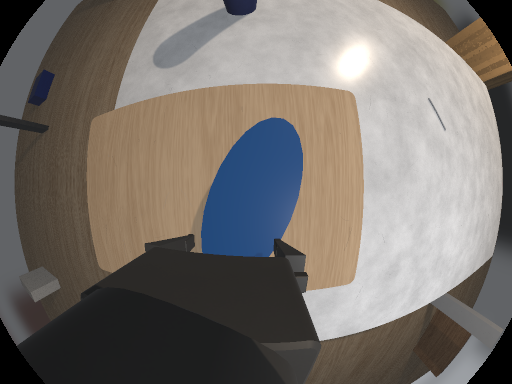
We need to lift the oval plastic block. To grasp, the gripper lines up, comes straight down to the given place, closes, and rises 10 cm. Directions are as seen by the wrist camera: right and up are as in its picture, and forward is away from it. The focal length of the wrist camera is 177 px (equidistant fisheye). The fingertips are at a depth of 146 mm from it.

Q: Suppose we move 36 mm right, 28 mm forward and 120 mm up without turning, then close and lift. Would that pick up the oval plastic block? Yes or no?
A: No

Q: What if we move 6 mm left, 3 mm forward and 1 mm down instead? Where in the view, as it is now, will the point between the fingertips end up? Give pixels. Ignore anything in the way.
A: (226, 243)

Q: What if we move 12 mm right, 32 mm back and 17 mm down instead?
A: (244, 279)

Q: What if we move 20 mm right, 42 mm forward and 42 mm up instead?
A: (256, 193)

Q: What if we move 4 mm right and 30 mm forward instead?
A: (240, 235)

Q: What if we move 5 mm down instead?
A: (233, 249)

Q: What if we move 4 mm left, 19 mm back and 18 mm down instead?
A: (225, 271)

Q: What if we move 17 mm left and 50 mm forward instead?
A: (224, 230)

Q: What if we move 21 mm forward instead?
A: (235, 237)
